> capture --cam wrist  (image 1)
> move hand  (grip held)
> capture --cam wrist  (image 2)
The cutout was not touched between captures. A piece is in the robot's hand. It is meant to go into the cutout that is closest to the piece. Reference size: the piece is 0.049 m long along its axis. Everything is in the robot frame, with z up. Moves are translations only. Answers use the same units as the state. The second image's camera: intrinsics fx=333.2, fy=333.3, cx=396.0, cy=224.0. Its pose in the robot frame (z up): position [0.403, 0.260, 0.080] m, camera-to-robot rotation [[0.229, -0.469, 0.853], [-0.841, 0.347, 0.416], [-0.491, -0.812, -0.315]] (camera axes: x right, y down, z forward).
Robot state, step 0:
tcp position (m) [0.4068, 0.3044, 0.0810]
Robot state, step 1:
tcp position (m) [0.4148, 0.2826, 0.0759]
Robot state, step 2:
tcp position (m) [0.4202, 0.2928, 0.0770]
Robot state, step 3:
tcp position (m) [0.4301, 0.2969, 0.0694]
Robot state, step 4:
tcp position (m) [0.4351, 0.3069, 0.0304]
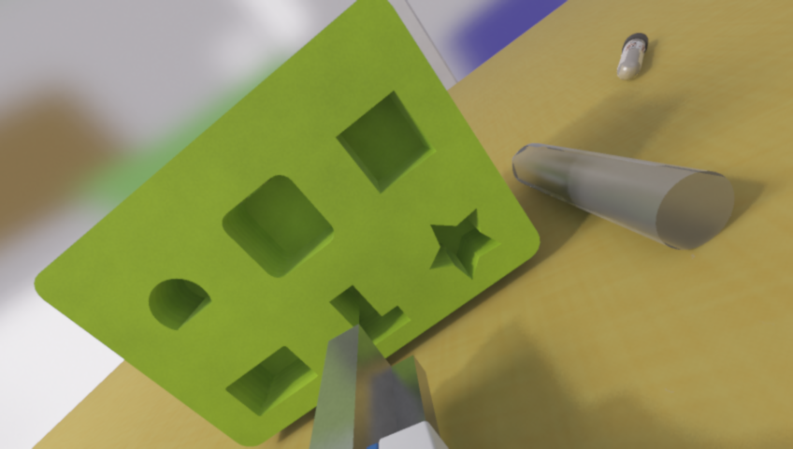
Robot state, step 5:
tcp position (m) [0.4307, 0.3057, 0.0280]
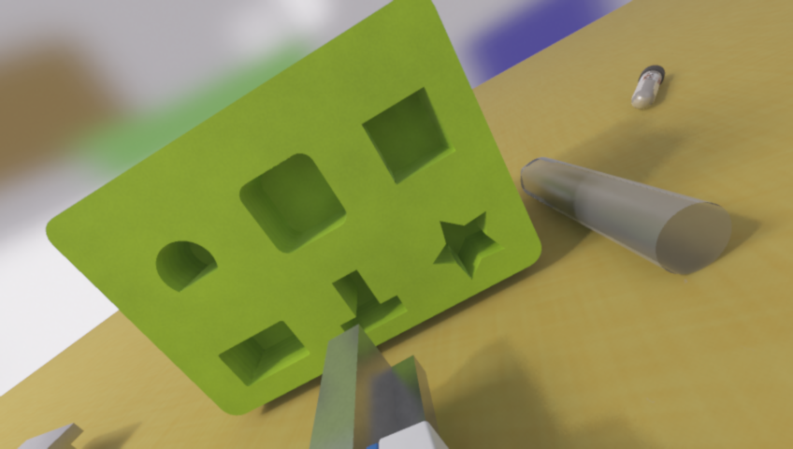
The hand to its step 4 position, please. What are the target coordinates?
[0.4351, 0.3069, 0.0304]
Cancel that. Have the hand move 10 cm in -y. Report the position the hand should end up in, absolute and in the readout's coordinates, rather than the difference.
[0.4307, 0.2057, 0.0280]
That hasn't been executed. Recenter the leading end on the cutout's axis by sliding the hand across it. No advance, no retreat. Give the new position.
[0.4298, 0.3082, 0.0281]
